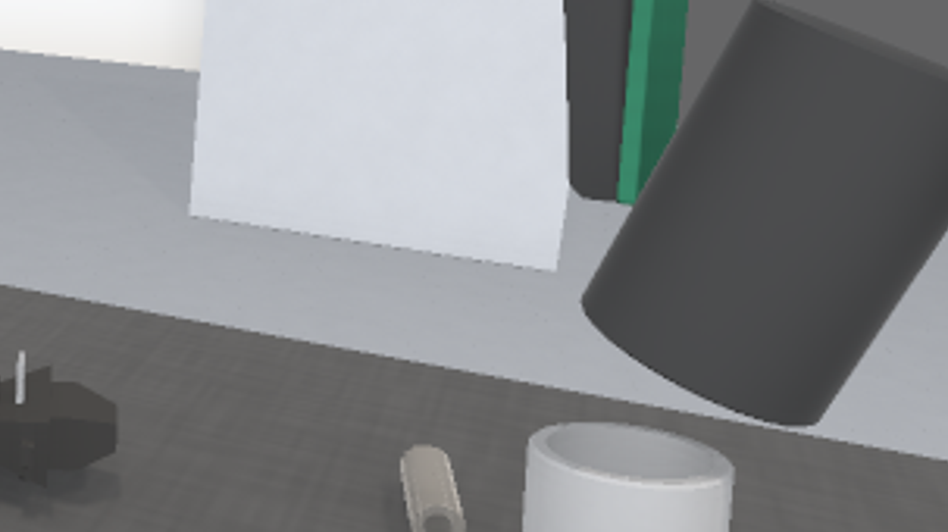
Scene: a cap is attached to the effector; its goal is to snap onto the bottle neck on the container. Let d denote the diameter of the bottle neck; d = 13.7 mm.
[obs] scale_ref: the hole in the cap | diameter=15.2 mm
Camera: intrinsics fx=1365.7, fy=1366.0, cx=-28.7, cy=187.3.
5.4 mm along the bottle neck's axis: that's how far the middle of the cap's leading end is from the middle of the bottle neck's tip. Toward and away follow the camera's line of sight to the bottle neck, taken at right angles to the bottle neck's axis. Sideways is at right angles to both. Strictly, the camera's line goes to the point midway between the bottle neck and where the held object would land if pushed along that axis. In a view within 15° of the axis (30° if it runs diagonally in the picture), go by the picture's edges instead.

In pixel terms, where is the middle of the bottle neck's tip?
[628, 451]

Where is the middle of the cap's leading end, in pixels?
[695, 357]

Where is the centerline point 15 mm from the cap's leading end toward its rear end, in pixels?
[799, 188]

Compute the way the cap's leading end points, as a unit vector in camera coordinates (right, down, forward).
[-0.32, 0.88, 0.36]

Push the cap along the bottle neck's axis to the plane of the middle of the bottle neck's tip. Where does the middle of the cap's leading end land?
[689, 424]

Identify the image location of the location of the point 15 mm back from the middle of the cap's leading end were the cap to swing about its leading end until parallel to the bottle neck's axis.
[711, 166]

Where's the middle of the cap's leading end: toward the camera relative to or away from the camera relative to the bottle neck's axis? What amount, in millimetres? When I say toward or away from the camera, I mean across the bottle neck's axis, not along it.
away, 8.8 mm

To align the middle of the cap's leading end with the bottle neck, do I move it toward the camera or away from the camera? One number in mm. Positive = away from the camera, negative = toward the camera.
-8.8

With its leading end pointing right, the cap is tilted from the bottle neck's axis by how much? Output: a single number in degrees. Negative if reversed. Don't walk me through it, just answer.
-23

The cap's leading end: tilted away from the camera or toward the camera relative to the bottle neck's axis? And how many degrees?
away, 3°
